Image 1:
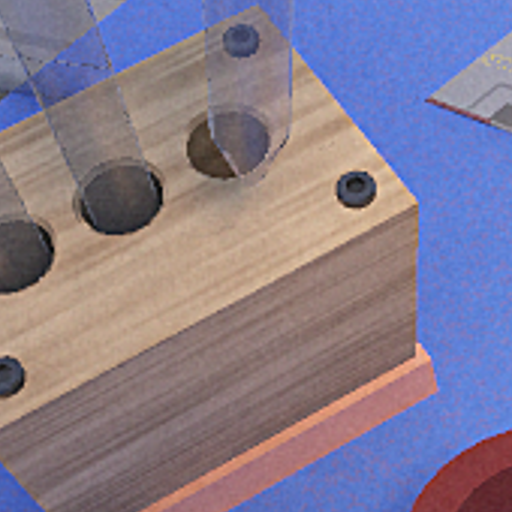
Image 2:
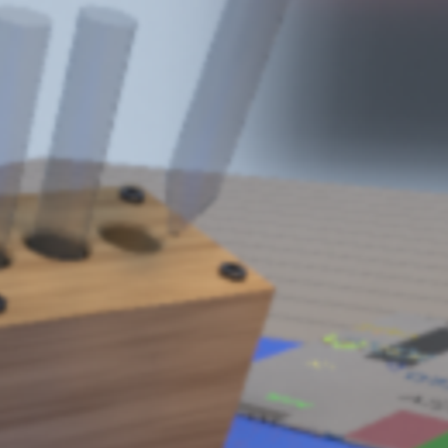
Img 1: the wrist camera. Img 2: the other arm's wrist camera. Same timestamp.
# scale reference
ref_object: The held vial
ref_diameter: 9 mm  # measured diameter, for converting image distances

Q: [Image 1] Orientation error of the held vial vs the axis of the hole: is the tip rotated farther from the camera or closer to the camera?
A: closer
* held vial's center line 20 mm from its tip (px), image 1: x=248, y=42
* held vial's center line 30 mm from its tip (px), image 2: x=238, y=55
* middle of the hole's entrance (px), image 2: x=131, y=236
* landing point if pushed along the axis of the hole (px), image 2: x=163, y=271

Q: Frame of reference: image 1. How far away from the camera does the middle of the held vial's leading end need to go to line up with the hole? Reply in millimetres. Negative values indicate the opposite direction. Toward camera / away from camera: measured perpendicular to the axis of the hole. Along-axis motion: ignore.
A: 12.6

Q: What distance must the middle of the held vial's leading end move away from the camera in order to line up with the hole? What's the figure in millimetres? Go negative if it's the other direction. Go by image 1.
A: 12.6
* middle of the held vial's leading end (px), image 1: x=251, y=180
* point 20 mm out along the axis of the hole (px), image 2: x=158, y=129
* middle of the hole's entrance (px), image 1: x=226, y=141
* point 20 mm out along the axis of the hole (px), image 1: x=200, y=29

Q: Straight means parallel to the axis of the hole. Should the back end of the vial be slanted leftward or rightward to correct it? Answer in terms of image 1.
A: It should be slanted leftward.

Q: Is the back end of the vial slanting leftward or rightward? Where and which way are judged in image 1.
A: It slants rightward.
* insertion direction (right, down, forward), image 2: [-0.17, 0.83, 0.53]
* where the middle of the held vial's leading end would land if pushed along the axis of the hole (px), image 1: x=258, y=215
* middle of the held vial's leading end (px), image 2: x=174, y=233
